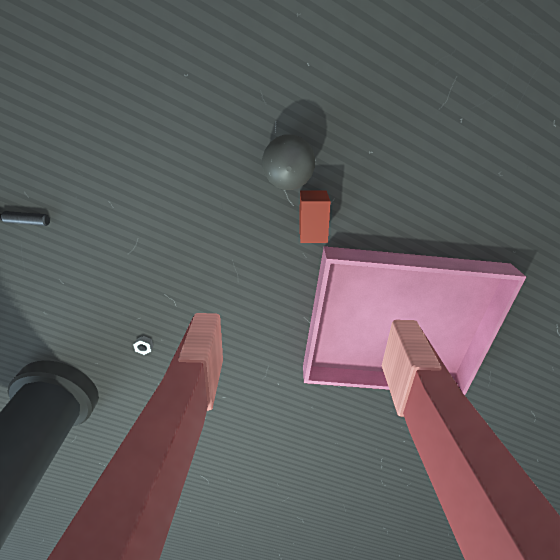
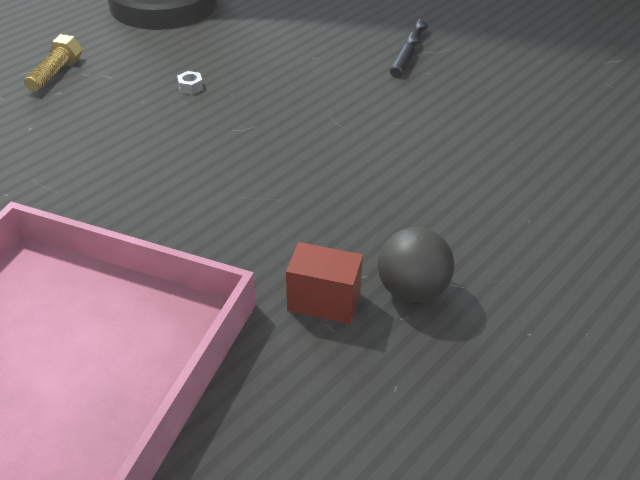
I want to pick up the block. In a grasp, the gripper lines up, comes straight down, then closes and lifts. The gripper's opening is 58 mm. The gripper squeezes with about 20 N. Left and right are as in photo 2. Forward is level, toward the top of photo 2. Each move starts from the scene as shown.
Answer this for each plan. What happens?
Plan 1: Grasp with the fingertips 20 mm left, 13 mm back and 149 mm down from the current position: The fingers miss it, and close on air.
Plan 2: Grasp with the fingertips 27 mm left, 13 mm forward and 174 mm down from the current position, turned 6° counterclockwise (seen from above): A finger hits the block on the way in.
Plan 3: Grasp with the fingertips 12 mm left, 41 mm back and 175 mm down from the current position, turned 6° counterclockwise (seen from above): A finger hits the block on the way in.
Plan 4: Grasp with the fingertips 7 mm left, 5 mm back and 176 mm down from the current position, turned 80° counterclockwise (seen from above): A finger hits the ball on the way in.
